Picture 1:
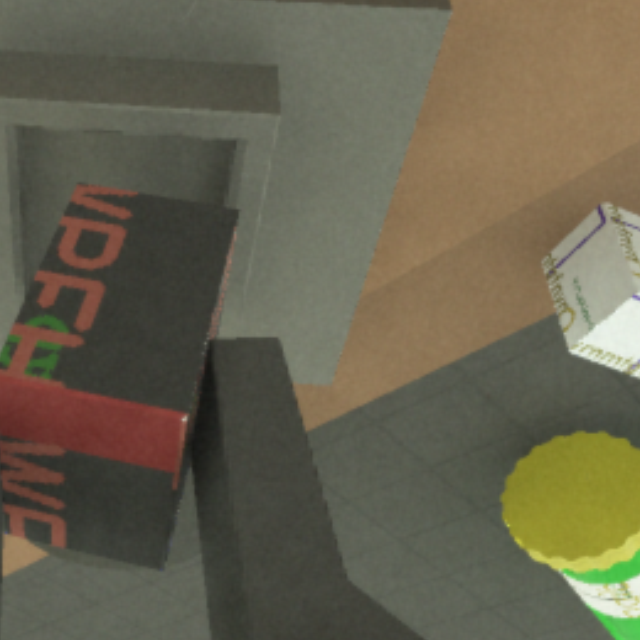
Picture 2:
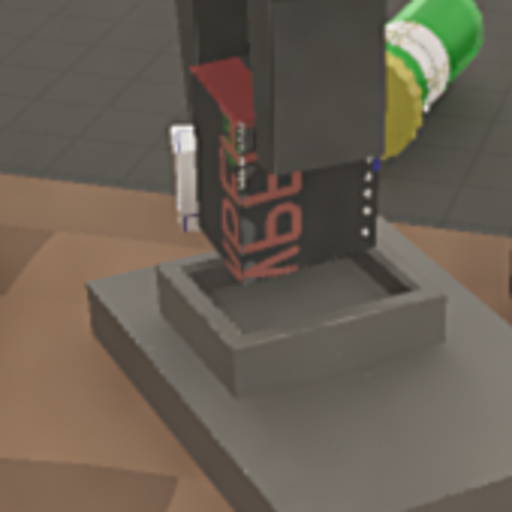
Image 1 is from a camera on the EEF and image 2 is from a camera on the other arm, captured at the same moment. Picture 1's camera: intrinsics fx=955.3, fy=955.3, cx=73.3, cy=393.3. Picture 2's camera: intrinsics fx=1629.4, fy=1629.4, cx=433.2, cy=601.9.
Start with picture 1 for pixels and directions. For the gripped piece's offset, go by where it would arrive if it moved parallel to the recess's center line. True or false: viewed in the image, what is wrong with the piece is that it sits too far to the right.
True
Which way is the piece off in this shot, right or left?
It's off to the right.
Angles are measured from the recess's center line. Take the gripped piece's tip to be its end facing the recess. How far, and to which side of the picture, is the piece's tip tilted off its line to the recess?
9° to the right
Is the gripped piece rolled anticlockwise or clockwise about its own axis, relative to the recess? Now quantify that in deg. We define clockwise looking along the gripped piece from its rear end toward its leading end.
0°
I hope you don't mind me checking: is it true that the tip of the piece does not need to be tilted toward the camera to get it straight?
No
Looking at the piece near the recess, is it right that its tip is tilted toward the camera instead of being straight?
No
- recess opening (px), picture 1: [119, 249]
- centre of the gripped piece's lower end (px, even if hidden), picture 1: [150, 282]
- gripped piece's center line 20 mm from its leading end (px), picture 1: [116, 384]
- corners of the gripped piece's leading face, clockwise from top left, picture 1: [82, 183], [236, 209], [209, 367], [79, 341]
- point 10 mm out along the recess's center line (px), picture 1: [114, 298]
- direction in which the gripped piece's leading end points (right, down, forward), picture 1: [0.26, -0.71, 0.65]
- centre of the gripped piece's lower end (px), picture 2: [286, 238]
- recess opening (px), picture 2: [299, 277]
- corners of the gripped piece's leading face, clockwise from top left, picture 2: [200, 228], [327, 194], [372, 248], [243, 284]
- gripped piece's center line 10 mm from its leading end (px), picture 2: [286, 196]
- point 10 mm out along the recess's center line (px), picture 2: [298, 232]
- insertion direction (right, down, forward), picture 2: [-0.02, 0.77, 0.63]
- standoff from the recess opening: 7 mm
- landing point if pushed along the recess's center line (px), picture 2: [287, 268]
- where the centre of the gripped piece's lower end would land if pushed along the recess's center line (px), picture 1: [152, 249]
